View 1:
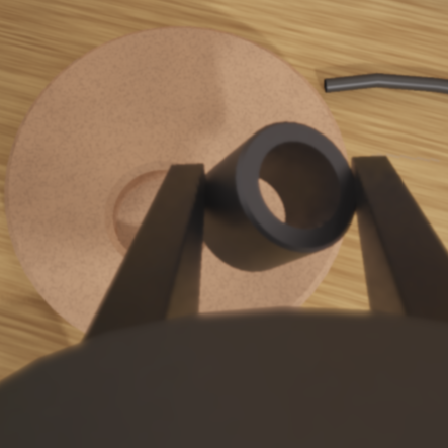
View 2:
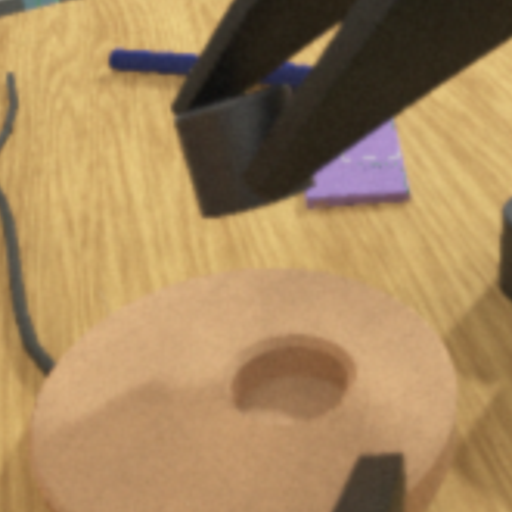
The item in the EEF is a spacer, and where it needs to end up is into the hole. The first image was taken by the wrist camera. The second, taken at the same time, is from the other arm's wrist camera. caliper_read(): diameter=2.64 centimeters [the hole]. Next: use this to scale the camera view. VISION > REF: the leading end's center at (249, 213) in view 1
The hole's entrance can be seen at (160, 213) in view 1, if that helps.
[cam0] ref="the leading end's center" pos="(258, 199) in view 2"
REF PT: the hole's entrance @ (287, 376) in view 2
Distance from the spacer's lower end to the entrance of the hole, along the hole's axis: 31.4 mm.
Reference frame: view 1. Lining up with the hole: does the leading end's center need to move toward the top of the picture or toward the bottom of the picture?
Up

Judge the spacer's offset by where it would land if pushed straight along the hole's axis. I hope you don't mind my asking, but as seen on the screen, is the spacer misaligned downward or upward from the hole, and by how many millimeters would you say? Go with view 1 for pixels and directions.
Downward, 8.4 mm

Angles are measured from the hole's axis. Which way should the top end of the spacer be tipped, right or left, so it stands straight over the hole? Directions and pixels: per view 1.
It should be tipped left.

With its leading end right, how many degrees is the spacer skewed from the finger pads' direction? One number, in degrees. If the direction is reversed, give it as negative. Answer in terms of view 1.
-28

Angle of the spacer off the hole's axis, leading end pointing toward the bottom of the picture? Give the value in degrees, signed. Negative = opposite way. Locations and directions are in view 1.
0
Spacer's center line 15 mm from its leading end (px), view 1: (281, 195)
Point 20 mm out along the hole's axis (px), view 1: (154, 192)
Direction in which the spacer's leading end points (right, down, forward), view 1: [-0.36, 0.29, 0.89]
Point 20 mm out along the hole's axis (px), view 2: (278, 301)
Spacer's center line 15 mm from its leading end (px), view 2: (240, 134)
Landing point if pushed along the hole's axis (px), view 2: (273, 314)
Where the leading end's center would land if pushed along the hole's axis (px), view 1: (243, 243)
